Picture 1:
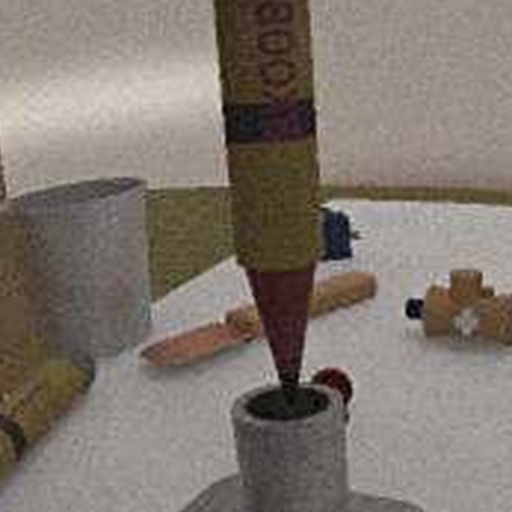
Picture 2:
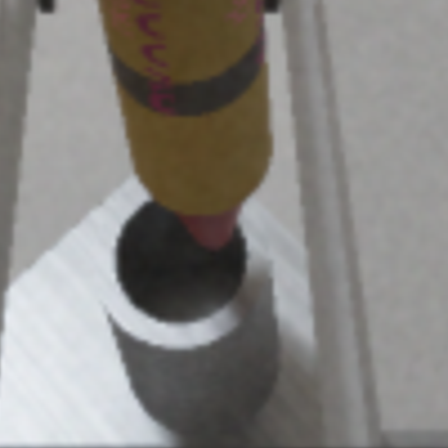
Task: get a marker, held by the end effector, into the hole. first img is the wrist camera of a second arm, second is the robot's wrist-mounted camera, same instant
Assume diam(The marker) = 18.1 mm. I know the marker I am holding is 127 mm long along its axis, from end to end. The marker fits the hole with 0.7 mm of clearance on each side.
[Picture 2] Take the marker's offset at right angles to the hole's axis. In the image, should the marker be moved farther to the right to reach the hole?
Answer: No

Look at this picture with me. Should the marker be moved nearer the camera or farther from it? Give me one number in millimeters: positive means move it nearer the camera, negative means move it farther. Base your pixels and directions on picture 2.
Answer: -2 mm

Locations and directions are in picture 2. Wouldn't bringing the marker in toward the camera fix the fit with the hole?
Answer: No
